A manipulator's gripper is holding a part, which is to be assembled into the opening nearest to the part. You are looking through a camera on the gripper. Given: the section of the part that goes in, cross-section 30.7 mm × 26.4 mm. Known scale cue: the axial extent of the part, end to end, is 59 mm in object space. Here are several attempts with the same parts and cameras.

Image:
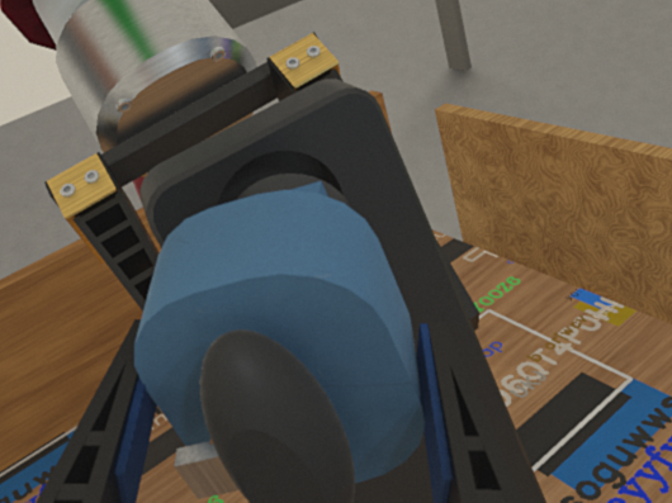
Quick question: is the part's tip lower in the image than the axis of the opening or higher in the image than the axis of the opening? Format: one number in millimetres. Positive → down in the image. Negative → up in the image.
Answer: -2.6

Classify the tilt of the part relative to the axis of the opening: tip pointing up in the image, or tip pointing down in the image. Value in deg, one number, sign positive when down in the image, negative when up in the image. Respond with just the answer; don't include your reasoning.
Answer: -20

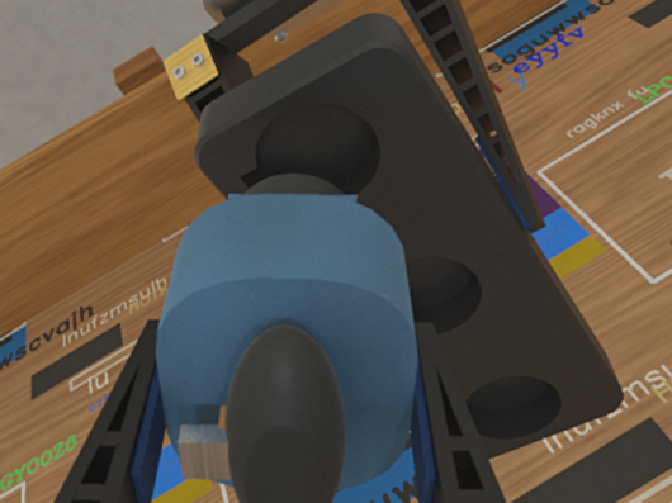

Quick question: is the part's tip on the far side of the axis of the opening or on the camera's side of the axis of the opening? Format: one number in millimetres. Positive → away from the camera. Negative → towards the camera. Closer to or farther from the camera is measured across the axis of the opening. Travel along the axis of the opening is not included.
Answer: -2.7

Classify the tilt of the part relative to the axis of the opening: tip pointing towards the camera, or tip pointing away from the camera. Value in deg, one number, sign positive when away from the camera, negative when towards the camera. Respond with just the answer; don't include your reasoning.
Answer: 1

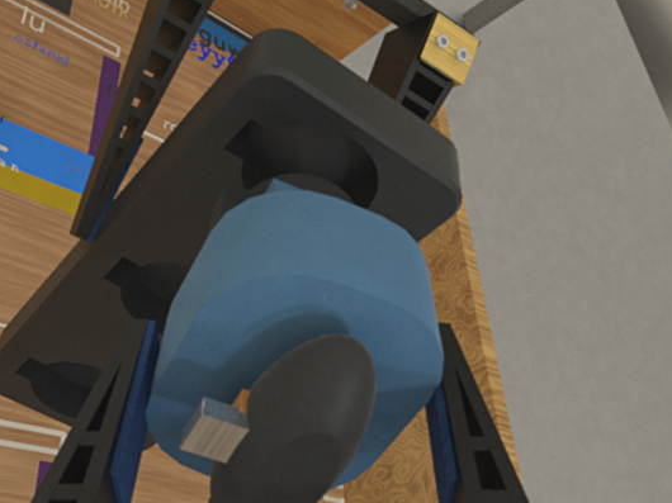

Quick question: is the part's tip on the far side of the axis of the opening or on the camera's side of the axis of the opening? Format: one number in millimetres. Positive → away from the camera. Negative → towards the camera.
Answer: 1.9

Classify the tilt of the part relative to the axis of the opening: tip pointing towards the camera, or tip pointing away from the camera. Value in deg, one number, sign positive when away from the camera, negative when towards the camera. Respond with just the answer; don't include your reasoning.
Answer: 6

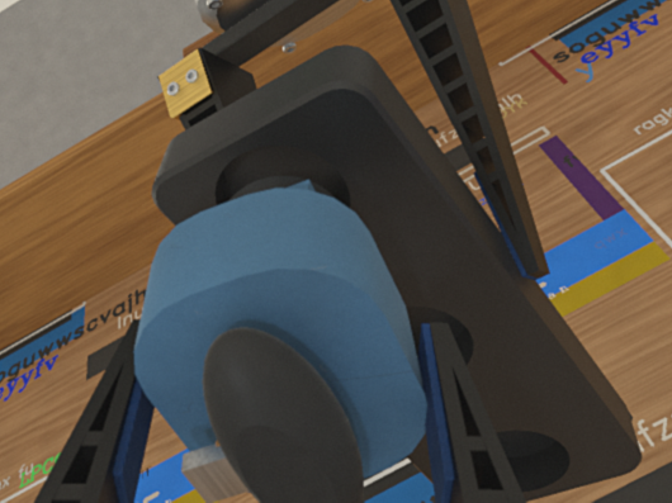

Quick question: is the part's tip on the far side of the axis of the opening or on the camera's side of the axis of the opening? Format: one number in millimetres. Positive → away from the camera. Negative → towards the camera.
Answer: -2.0

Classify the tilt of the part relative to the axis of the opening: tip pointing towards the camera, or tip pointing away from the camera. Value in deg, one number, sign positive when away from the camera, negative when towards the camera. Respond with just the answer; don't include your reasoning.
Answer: 5

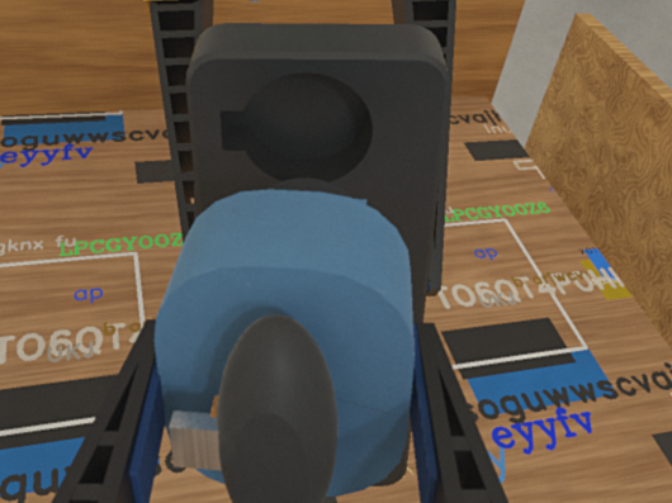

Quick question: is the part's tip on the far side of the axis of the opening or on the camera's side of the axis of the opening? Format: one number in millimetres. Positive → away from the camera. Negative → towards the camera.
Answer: 10.3

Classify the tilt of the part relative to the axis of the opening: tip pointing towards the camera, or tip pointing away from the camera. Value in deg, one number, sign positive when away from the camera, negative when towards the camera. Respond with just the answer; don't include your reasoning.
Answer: 3

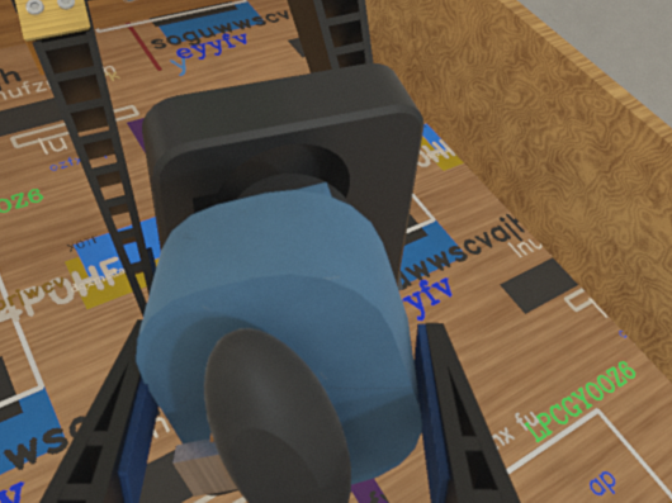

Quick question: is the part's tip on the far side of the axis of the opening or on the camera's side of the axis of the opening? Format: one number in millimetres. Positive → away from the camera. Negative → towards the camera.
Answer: 0.9

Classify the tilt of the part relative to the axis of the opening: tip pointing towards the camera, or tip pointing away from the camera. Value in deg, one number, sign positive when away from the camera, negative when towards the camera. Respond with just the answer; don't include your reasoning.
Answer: 14

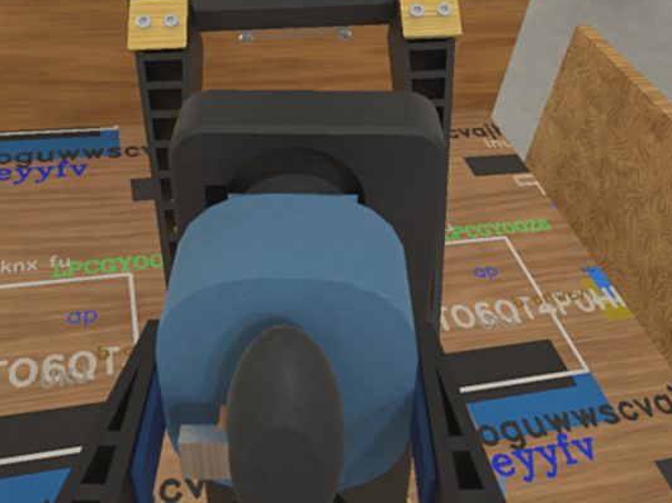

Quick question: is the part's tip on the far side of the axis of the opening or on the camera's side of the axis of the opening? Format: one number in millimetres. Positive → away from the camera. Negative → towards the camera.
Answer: 0.0

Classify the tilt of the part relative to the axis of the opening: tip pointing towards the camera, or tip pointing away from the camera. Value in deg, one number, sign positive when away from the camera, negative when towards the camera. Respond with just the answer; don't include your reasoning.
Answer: 0
